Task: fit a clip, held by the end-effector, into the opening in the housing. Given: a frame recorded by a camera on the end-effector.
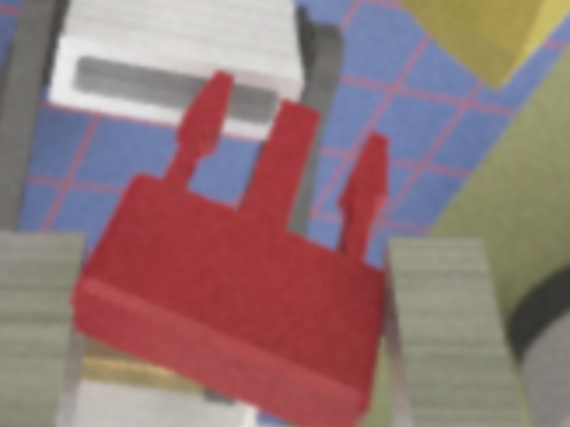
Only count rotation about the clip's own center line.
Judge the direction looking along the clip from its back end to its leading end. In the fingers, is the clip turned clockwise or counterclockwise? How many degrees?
16° clockwise
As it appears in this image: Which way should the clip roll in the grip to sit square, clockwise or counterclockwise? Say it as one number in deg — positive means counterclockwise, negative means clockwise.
16
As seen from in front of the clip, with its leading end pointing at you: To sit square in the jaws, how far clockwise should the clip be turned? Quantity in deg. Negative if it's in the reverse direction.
16
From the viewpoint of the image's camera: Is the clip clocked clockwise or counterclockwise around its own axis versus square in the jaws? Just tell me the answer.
clockwise
